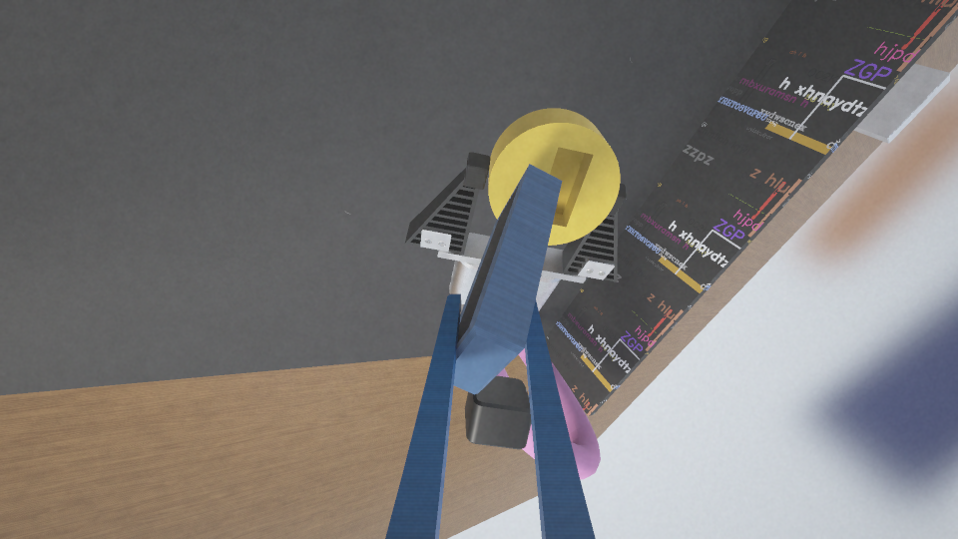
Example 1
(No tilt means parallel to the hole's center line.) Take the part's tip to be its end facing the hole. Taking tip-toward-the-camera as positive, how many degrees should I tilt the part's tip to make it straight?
-6 degrees
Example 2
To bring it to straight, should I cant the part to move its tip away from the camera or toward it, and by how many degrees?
Tip away from the camera, 6°
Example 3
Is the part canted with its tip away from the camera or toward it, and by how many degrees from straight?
Tip toward the camera, 6°
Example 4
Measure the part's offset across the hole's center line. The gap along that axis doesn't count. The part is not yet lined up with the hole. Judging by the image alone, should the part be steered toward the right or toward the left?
Toward the right
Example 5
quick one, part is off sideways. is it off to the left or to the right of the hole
to the left
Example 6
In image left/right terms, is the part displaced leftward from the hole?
Yes
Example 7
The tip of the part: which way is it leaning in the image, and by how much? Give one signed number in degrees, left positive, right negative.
-16°
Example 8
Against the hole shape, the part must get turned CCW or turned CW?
CCW
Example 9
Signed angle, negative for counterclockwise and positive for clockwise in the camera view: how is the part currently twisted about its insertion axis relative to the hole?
12°
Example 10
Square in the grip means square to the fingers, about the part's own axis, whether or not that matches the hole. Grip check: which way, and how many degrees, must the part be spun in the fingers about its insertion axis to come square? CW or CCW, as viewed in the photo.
CCW 23°
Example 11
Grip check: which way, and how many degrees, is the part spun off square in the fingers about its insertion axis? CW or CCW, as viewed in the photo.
CW 23°
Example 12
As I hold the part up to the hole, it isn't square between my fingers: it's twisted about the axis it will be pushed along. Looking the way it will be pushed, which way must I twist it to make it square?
Counterclockwise
